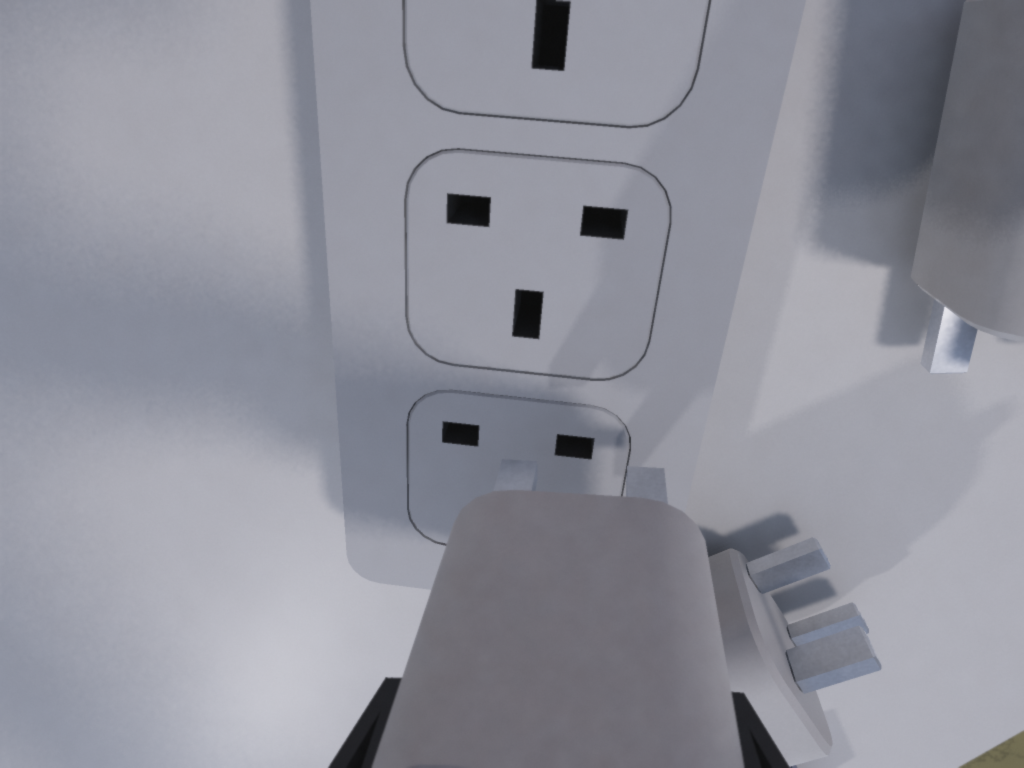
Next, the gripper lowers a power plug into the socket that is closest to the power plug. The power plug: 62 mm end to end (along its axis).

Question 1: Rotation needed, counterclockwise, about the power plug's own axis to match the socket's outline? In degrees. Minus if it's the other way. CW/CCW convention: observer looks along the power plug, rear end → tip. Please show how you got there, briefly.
Across its tip, its midline runs from (504, 508) to (659, 518)
Matched to the socket, that would run from (504, 502) to (658, 524)
So it's rolled about 5° counterclockwise
Final answer: -5

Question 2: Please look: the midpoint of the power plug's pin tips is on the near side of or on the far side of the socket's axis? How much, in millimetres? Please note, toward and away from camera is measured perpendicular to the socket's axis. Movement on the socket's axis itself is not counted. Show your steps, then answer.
Tip at (580, 513), socket at (513, 480)
Gap along the axis ≈ 9.3 mm
Pushed straight in, it lands at (581, 484)
Its miss has a component of 4.0 px to the near side
Scale that way ≈ 4.15 px/mm
Offset = 4.0 / 4.15 = 1.0 mm
Final answer: 1.0 mm to the near side

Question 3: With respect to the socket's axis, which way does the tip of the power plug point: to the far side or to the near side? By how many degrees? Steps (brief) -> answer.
If it were straight, the power plug would be seen about 38° from end-on
It's seen about 39° from end-on
Its rear end leans 39 - 38 = 1° to the far side, so its tip points to the near side
Final answer: 1 degree to the near side

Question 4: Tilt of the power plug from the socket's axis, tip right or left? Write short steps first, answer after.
Tip at (580, 513)
30 mm back along its center line: (570, 646)
If it were straight, that would be at (578, 645)
The difference has a component of 7.4 px left
At about 6.98 px/mm, that's 7.4 / 6.98 = 1.1 mm
Its rear end leans asin(1.1 / 30) = 2° that way, so its tip points right
Final answer: Right
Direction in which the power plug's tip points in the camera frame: [0.14, -0.47, 0.87]
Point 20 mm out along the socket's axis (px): (501, 549)
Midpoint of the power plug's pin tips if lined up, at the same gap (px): (508, 510)
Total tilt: 2 degrees
